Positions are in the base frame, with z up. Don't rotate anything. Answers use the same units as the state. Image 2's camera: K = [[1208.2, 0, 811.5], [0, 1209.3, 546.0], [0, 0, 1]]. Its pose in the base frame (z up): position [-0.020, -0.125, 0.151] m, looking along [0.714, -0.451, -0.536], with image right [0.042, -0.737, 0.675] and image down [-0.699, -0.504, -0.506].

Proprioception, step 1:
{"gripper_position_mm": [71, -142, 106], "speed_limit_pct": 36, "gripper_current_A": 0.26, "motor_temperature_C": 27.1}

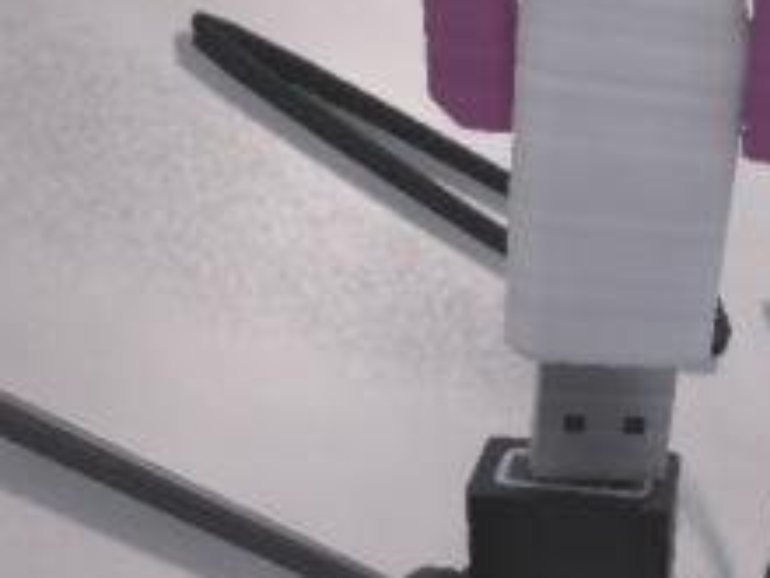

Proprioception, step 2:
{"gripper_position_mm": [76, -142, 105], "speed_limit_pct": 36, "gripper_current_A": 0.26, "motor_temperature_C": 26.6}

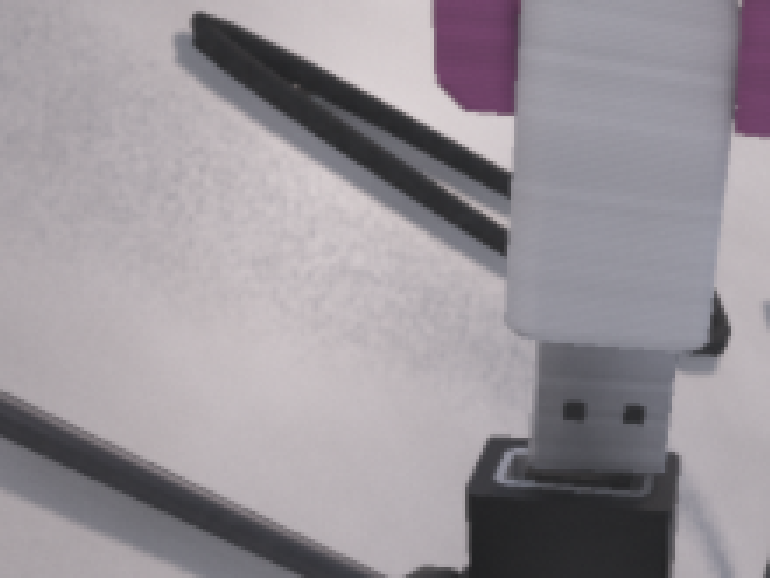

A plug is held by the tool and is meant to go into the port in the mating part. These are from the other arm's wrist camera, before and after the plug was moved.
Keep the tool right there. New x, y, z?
[76, -142, 105]
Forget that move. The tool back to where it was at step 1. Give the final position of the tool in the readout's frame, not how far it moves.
[71, -142, 106]
